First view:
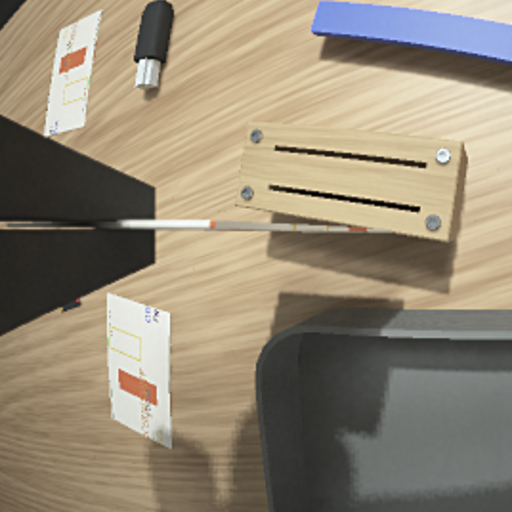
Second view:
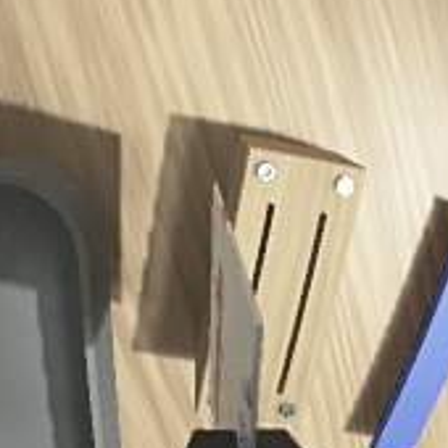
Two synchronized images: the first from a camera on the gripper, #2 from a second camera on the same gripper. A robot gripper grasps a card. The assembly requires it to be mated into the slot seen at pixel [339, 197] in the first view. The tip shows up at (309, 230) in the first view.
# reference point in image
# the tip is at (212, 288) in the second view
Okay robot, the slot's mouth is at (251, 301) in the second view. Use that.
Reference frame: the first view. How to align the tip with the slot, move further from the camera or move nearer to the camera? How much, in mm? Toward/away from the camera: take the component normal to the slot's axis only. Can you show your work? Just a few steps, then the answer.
The first view: tip at (309, 230), slot at (339, 197)
The second view: tip at (212, 288), slot at (251, 301)
Let g be the gap along the axis, d the offset away from the first view's camera, and s the offset downward in the first view
s ≈ 11.4 mm
In the first view it looks 7.6 mm out along the axis: 0.35 g + 0.93 d - 0.11 s = 7.6
In the second view it looks -5.5 mm out along the axis: 0.37 g - 0.87 d - 0.32 s = -5.5
Solving: g = 9.2 mm, d = 6.1 mm
=> 6.1 mm nearer
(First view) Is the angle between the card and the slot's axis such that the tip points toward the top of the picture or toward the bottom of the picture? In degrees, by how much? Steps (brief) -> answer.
Tip at (309, 230)
50 mm back along its center line: (214, 228)
If it were straight, that would be at (215, 232)
The difference has a component of 4.3 px toward the top of the picture
At about 4.63 px/mm, that's 4.3 / 4.63 = 0.9 mm
Its rear end leans asin(0.9 / 50) = 1° that way, so its tip points toward the bottom of the picture
=> 1° down
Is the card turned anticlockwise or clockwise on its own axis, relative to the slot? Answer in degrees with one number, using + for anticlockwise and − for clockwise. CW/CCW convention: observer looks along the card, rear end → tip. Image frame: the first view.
9
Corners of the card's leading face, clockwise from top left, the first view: (242, 228), (387, 229), (387, 232), (242, 231)
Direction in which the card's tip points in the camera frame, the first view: [0.31, 0.02, 0.95]
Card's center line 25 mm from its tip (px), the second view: (218, 327)
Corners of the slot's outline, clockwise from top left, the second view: (267, 204), (275, 205), (235, 387), (228, 386)
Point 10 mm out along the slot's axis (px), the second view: (254, 315)
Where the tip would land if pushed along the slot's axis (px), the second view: (211, 277)
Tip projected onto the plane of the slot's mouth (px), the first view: (320, 230)
